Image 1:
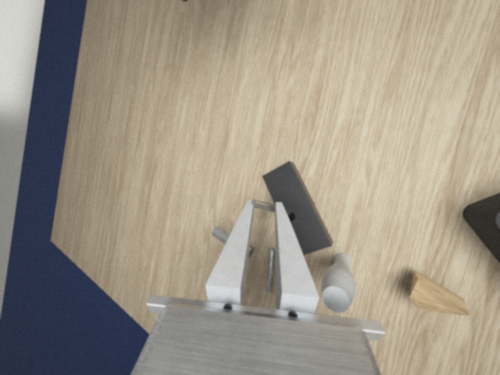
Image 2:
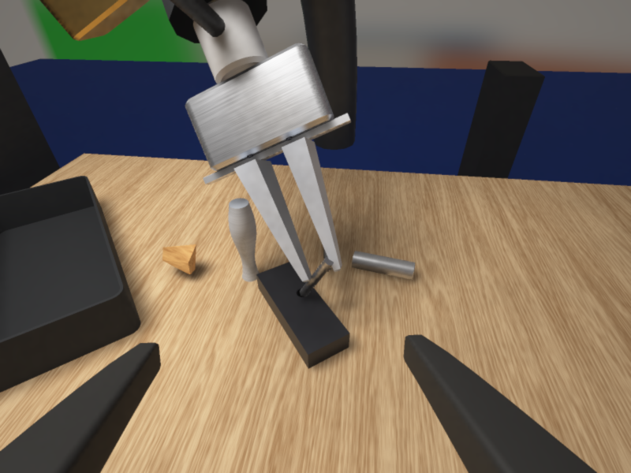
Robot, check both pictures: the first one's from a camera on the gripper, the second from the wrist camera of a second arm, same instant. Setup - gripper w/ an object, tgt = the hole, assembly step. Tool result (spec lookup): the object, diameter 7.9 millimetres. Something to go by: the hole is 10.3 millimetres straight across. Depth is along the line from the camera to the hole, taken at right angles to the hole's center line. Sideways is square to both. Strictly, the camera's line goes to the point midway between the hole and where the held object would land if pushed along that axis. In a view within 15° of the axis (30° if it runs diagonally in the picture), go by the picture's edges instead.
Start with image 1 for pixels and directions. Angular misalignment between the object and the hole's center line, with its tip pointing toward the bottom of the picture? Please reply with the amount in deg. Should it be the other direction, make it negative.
20
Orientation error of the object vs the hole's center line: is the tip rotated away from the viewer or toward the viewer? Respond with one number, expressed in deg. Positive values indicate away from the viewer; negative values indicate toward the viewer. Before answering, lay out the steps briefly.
Tip at (290,212)
50 mm back along its center line: (257,204)
If it were straight, that would be at (274,216)
The difference has a component of 14.7 px away from the viewer
At about 0.97 px/mm, that's 14.7 / 0.97 = 15.2 mm
Its rear end leans asin(15.2 / 50) = 18° that way, so its tip points toward the viewer
Final answer: -18
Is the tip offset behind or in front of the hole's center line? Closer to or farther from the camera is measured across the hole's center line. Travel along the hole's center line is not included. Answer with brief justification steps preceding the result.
Image 1: tip at (290,212), hole at (290,216)
Image 2: tip at (301,295), hole at (302,292)
Let g be the gap along the axis, d the offset away from image 1's camera, and s the offset downward in image 1
s ≈ -4.4 mm
In image 1 it looks -1.9 mm out along the axis: 0.3 g + 0.95 d + 0.03 s = -1.9
In image 2 it looks -2.5 mm out along the axis: 0.68 g + 0.27 d + 0.68 s = -2.5
Solving: g = 1.7 mm, d = -2.4 mm
Final answer: In front
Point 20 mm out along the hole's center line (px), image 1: (285,218)
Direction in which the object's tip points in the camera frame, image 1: [0.78, 0.24, 0.58]
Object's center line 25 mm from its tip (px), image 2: (313,281)
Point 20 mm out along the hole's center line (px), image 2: (301,276)
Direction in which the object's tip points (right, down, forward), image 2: [-0.41, 0.60, 0.69]
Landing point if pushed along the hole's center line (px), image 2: (301,296)
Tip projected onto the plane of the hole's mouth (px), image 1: (291,212)
